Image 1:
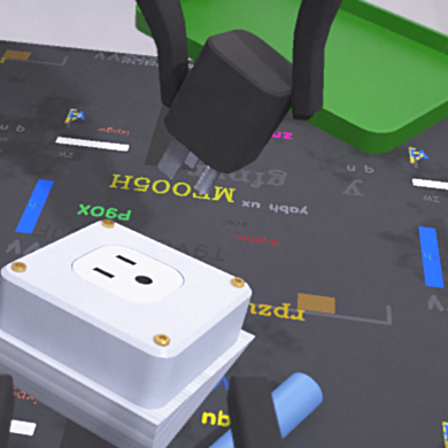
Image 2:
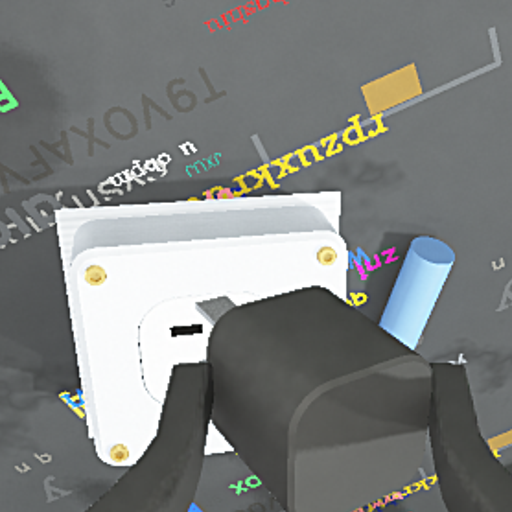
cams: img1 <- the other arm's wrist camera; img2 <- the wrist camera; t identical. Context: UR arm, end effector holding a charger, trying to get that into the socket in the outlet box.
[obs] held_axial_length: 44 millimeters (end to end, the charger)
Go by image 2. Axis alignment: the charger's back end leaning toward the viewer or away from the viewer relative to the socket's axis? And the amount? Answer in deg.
6° away

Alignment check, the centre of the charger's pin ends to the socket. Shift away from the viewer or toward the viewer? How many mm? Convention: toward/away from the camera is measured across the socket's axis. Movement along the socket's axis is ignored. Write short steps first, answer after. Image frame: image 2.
Image 2: tip at (235, 323), socket at (210, 351)
Image 1: tip at (187, 178), socket at (128, 272)
Let g be the gap along the axis, d the offset away from image 2's camera, and s the offset to the right in image 2
s ≈ 6.6 mm
In image 2 it looks -4.2 mm out along the axis: 0.5 g + 0.87 d - 0.03 s = -4.2
In image 1 it looks 32.7 mm out along the axis: 0.88 g - 0.45 d - 0.15 s = 32.7
Solving: g = 27.8 mm, d = -20.6 mm
Answer: 20.6 mm away

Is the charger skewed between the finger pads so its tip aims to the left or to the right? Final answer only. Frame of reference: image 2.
left

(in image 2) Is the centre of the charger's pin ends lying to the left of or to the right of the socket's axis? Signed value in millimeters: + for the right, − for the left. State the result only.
6.6

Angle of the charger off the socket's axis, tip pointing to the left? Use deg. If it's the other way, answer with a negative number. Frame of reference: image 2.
18

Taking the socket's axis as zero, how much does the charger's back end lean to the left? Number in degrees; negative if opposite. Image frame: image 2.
-18
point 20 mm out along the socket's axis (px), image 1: (139, 215)
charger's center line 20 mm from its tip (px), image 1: (218, 128)
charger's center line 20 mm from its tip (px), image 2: (287, 372)
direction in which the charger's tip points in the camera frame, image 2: [-0.56, -0.42, 0.72]
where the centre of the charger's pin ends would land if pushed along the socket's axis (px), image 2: (217, 268)
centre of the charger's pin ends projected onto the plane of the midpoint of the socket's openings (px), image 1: (170, 255)

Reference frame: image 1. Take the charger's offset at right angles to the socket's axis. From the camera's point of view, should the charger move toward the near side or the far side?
Toward the near side.
